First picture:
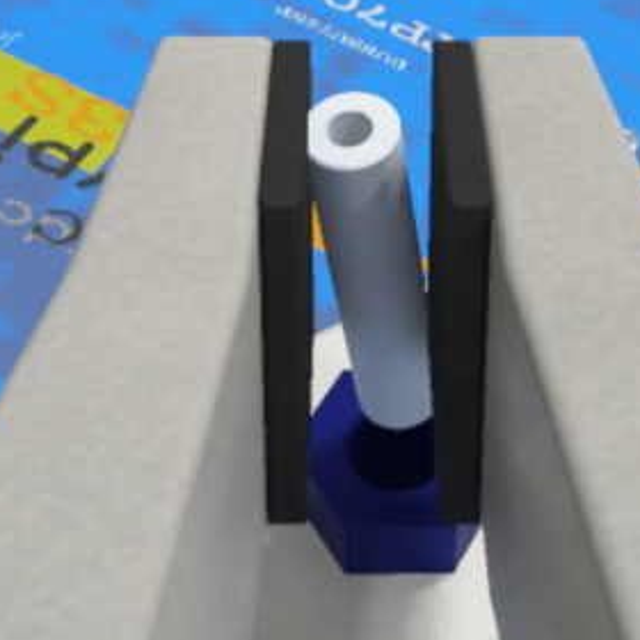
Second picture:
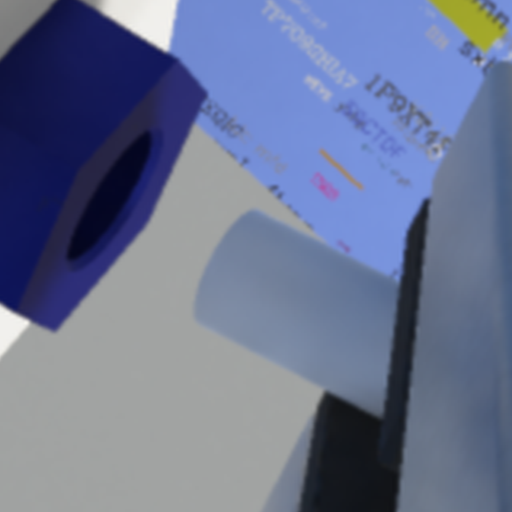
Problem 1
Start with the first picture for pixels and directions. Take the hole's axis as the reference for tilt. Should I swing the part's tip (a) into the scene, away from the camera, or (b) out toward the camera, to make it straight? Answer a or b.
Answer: b
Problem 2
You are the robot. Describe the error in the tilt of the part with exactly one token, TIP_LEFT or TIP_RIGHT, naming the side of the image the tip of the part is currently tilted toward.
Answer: TIP_RIGHT
